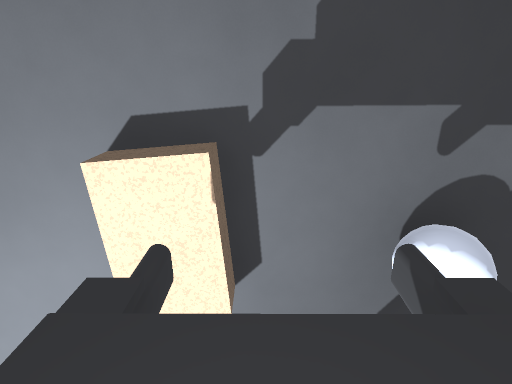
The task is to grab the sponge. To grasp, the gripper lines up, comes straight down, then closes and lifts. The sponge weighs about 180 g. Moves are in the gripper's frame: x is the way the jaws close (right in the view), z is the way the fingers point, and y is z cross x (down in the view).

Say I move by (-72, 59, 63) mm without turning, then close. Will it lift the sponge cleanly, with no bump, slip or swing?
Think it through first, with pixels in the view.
Open fingertips: (106, 285) and (245, 286)
Their height above the table: 4 mm
Way in: clear.
The fingers overlap it by 26 mm from their tips.
Width at the pads: 69 mm
Once gripped, the pads press on it head-on.
Weight: about 180 g
Center of mass: (170, 234), 49 mm horizontally from the middle of where it's gripped
The pads can hold that.
Answer: Yes.
